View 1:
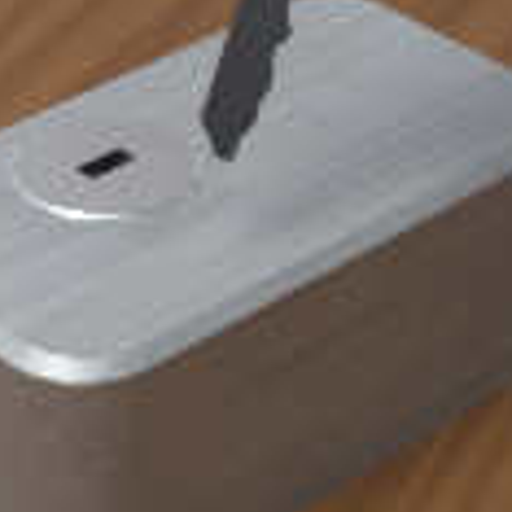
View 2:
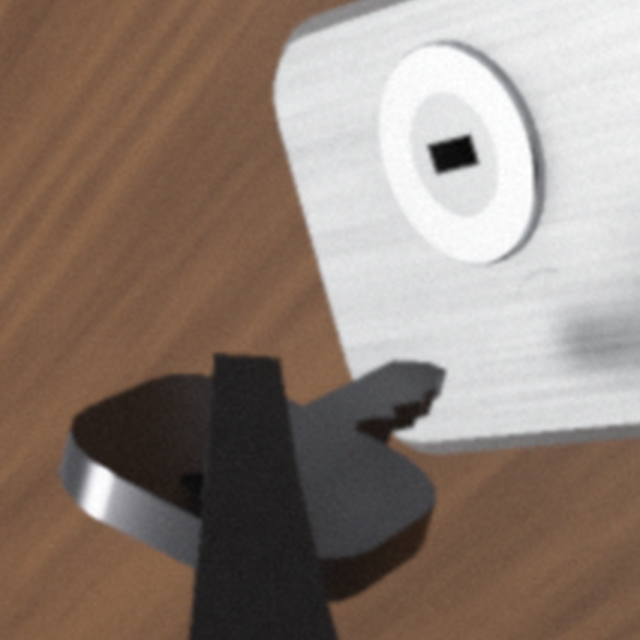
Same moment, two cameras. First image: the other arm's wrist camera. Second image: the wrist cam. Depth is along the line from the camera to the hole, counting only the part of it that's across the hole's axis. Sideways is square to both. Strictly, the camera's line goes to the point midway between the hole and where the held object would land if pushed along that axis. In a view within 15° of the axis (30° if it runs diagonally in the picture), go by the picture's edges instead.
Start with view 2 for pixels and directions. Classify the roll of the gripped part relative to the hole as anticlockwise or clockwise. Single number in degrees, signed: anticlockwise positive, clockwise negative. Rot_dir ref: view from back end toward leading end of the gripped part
-34
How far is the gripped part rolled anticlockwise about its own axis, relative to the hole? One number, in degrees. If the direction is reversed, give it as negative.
-34
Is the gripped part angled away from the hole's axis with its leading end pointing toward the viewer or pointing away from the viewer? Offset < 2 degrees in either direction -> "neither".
Away
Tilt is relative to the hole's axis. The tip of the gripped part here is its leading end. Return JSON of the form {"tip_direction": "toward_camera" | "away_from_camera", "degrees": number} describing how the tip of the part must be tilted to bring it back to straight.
{"tip_direction": "toward_camera", "degrees": 24}
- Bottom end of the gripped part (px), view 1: (220,155)
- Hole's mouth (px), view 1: (105,163)
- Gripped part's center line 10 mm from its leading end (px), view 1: (250,68)
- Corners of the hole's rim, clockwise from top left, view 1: (74,168), (119,147), (137,158), (92,179)
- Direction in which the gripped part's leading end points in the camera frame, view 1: [-0.31, 0.92, 0.25]
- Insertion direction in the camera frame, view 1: [-0.02, 0.84, 0.54]
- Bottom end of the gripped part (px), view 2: (434,379)
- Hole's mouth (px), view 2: (453,154)
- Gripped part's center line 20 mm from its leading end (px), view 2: (335,433)
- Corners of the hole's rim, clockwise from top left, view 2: (426,144), (471,133), (480,164), (436,175)
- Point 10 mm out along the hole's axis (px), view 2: (375,179)
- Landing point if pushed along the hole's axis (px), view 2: (511,349)
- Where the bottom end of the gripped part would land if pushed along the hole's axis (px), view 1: (219,233)
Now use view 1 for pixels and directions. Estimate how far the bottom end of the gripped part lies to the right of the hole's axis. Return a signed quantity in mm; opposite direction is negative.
13
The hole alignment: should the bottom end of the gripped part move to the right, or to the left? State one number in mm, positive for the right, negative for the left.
-13
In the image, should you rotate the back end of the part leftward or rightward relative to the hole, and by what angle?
Leftward, 17°
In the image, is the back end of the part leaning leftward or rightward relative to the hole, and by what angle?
Rightward, 17°
